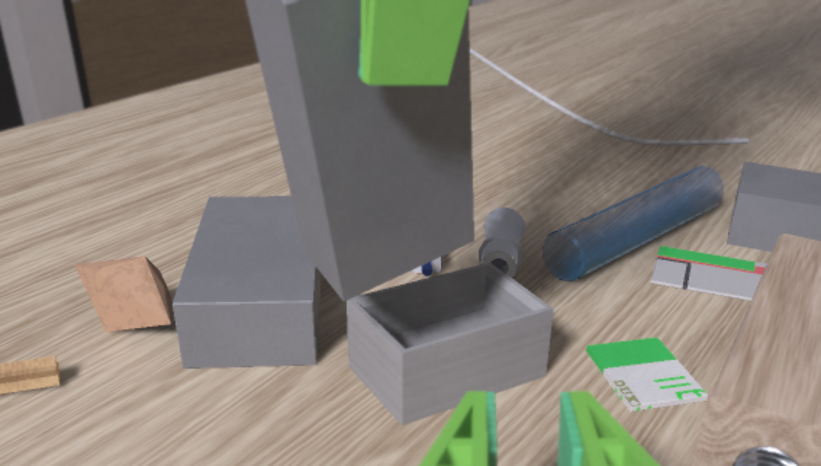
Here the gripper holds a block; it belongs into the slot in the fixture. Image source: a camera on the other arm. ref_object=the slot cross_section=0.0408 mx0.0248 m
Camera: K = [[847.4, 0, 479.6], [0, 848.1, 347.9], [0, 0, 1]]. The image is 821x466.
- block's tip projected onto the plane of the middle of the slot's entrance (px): (389, 318)
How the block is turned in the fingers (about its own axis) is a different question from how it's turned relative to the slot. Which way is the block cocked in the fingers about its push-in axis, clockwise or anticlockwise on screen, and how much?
anticlockwise, 5°
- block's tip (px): (389, 247)
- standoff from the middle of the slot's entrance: 21 mm
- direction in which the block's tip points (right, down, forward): [0.01, 0.65, 0.76]
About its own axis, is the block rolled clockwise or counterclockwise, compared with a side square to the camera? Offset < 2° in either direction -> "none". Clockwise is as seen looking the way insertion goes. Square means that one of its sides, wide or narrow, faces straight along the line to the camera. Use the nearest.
counterclockwise
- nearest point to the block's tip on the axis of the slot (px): (453, 234)
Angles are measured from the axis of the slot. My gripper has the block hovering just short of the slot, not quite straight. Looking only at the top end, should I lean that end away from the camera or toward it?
Away from the camera.
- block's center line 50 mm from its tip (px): (367, 70)
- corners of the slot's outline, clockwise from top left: (363, 300), (486, 269), (536, 305), (407, 343)
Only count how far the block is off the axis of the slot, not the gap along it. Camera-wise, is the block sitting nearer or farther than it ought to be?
nearer
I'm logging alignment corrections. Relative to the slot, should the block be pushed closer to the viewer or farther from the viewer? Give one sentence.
It should be pushed farther from the viewer.
